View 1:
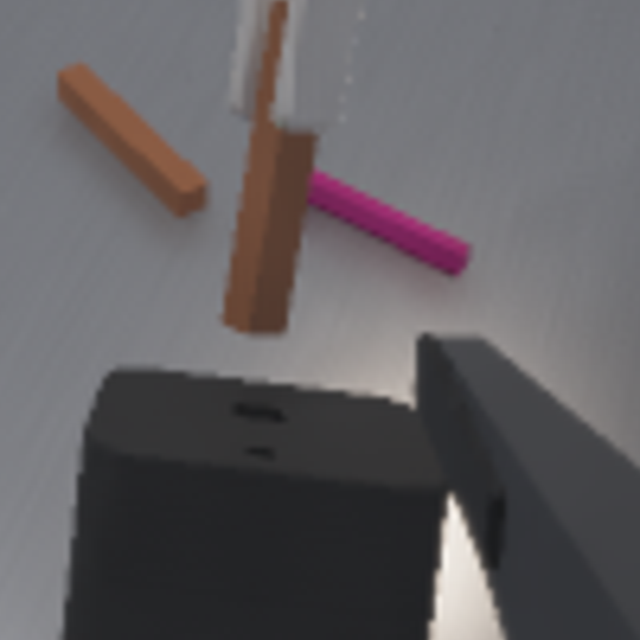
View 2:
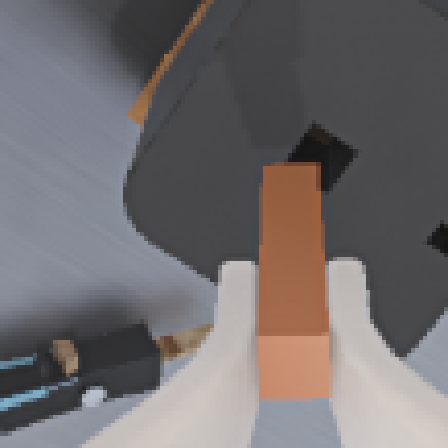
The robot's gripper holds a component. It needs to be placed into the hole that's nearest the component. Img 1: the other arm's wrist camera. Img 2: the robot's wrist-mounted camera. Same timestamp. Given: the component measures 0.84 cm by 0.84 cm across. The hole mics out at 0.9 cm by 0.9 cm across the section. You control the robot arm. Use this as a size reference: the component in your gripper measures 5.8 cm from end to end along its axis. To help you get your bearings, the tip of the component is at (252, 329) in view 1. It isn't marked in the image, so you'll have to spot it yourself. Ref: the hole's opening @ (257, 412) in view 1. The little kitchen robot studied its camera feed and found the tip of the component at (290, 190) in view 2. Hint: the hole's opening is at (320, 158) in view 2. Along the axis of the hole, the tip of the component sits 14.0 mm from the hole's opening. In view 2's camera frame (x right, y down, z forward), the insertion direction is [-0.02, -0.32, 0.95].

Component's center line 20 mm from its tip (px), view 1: (270, 220)
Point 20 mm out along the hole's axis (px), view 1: (270, 302)
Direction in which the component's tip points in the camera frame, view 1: [-0.15, 0.98, 0.12]
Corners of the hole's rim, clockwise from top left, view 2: (313, 122), (359, 152), (327, 194), (282, 165)
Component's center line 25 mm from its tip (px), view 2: (291, 254)
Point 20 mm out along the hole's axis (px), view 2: (320, 207)
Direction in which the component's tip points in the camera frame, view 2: [-0.05, -0.29, 0.96]
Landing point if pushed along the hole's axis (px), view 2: (292, 157)
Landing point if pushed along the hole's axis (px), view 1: (244, 405)
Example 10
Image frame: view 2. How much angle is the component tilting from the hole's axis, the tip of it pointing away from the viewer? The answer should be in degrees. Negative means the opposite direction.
2
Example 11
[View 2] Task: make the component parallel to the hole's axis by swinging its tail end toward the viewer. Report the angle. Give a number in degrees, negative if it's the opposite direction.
-2
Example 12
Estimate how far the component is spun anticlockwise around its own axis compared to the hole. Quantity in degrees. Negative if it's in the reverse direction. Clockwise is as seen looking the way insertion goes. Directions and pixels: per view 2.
35
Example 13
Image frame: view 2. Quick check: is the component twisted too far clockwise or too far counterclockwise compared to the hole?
counterclockwise
